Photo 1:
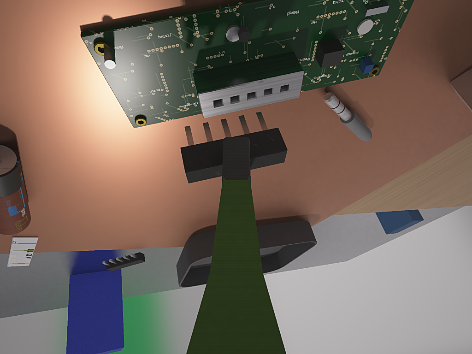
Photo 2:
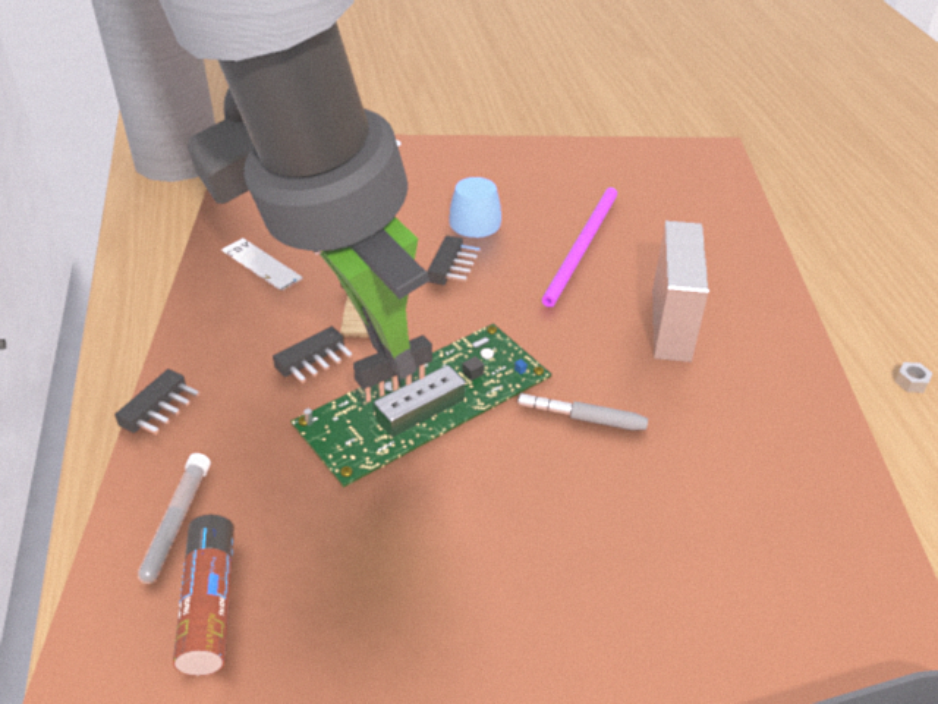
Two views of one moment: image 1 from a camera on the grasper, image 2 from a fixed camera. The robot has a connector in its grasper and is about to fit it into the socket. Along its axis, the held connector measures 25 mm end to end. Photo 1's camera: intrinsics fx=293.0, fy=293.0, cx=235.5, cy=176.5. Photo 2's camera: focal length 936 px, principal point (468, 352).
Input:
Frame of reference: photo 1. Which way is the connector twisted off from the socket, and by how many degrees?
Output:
Clockwise, 3°

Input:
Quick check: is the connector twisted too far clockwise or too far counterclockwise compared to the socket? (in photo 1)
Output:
clockwise

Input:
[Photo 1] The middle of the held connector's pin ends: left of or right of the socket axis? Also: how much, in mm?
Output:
15.6 mm left
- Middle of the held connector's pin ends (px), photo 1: (223, 120)
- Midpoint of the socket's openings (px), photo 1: (251, 96)
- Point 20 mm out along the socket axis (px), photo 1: (263, 129)
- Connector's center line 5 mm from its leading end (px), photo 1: (226, 129)
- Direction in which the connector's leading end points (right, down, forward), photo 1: [-0.25, -0.84, 0.49]
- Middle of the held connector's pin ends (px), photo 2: (394, 388)
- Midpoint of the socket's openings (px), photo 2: (420, 391)
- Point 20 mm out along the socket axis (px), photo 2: (419, 364)
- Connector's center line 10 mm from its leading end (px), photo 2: (394, 374)
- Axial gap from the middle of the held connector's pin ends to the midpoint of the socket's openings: 11.0 mm
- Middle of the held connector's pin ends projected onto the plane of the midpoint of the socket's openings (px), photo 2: (395, 403)
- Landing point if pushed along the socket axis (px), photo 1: (218, 102)
